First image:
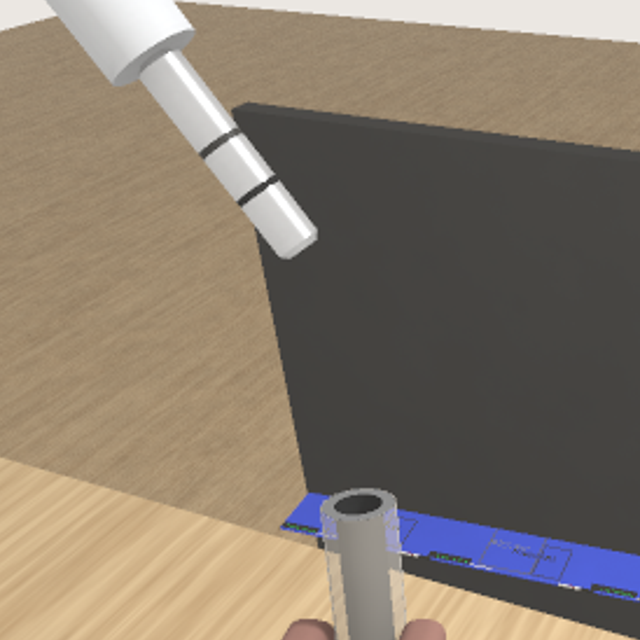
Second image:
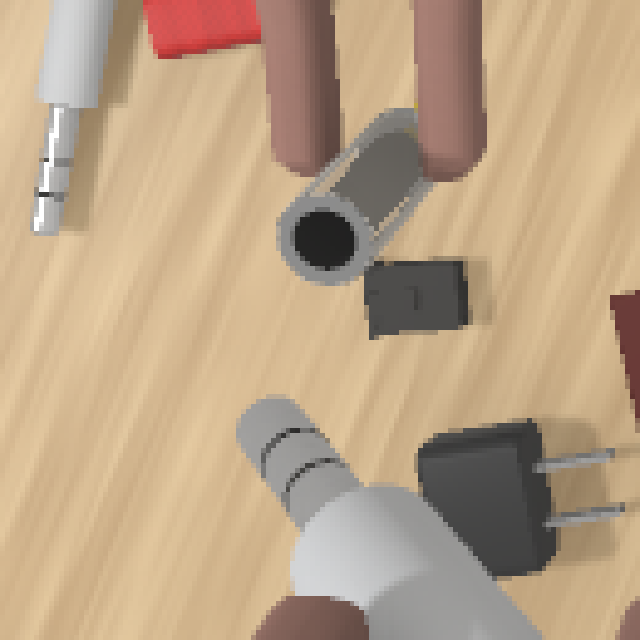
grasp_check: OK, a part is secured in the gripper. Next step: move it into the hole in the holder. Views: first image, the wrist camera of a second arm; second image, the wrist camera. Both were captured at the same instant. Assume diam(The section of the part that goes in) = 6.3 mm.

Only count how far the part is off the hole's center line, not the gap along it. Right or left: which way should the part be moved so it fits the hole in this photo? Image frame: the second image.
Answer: left

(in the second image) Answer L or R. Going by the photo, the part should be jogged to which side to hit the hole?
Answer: L

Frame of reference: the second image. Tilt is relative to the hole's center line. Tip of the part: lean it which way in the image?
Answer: Right

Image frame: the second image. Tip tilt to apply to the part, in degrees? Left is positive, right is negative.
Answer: -33°

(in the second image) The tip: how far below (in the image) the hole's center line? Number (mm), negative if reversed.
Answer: 5.3

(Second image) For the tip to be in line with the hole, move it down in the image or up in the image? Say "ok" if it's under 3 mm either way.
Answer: up

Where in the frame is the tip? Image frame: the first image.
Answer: (302, 249)

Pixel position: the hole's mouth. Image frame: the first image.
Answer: (358, 504)

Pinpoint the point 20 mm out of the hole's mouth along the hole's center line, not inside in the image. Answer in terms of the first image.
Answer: (345, 375)

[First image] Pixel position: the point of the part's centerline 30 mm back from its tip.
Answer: (154, 58)

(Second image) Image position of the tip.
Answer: (268, 424)

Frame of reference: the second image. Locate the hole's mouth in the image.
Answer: (325, 239)

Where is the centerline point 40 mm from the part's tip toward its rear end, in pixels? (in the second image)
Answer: (409, 610)

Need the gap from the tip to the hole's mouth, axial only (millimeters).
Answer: 36.6 mm

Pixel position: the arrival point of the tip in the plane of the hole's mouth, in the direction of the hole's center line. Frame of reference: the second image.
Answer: (377, 285)

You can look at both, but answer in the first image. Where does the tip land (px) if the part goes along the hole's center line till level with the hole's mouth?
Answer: (330, 489)

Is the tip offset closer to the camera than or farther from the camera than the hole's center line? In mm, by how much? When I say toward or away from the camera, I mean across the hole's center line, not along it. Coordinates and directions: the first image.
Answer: farther, 6.5 mm

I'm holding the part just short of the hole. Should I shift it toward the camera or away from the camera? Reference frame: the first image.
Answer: I should shift it toward the camera.
